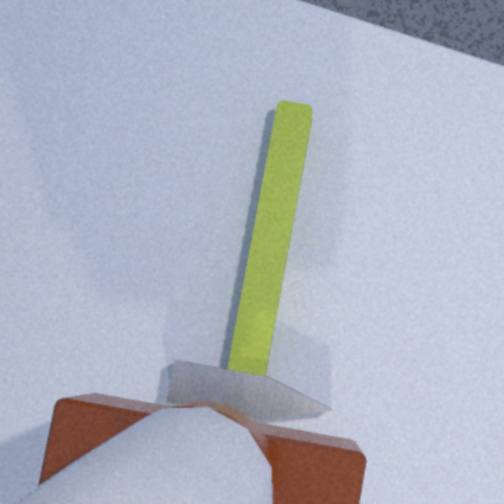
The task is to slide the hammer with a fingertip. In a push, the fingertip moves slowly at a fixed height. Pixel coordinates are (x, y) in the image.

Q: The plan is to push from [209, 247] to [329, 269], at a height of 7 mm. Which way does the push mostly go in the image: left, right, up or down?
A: right

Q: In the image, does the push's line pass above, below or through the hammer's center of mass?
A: Above it

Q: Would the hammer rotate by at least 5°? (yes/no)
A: yes
